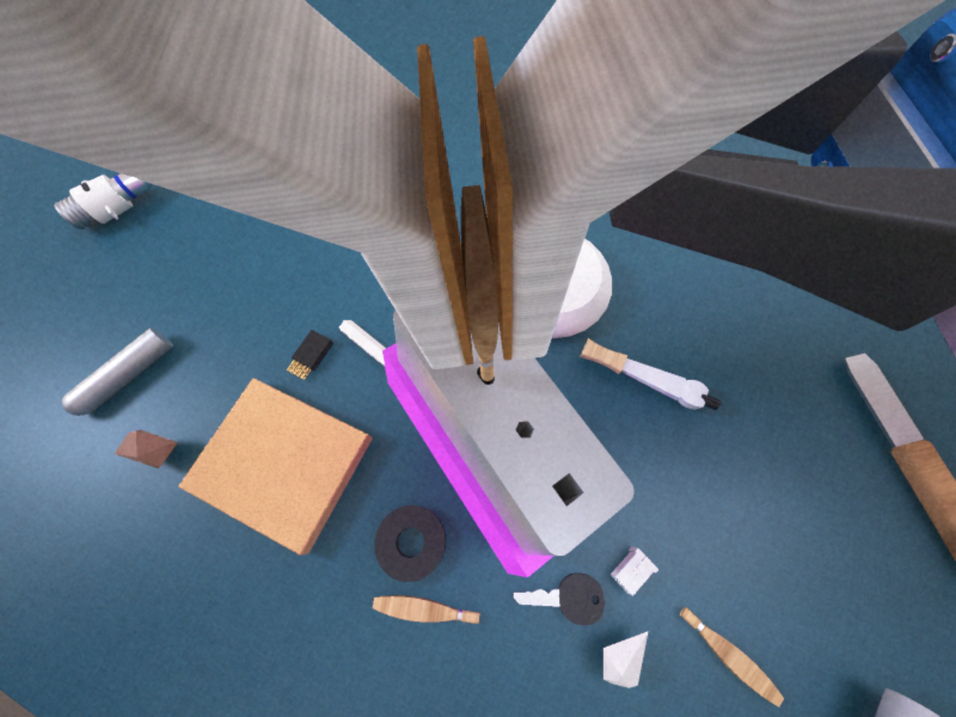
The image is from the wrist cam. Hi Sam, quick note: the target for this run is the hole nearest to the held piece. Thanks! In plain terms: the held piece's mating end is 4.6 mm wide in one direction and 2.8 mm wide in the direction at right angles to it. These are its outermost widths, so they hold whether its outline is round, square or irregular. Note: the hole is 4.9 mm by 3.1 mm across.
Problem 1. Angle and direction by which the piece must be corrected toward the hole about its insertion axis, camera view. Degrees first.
29° counterclockwise
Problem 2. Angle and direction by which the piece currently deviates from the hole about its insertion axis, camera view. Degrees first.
29° clockwise
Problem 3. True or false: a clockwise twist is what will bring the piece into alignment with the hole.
False
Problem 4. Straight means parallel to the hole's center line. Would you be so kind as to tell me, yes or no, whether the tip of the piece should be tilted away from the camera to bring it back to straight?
No
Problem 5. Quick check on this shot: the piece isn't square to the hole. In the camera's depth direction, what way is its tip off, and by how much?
Away from the camera, 5°
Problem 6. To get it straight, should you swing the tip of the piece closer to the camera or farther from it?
closer
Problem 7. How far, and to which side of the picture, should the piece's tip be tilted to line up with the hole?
9° to the left
